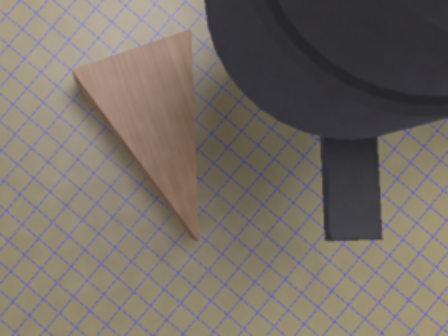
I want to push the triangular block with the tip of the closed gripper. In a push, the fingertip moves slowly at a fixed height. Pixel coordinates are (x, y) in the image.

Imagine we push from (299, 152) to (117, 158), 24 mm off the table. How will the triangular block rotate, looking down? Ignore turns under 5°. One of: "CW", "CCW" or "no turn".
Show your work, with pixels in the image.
In the image, it goes mostly left.
The center of mass is at (151, 117).
The push's line passes below the center of mass.
Pushing left, below the center of mass, turns it clockwise.
Answer: CW
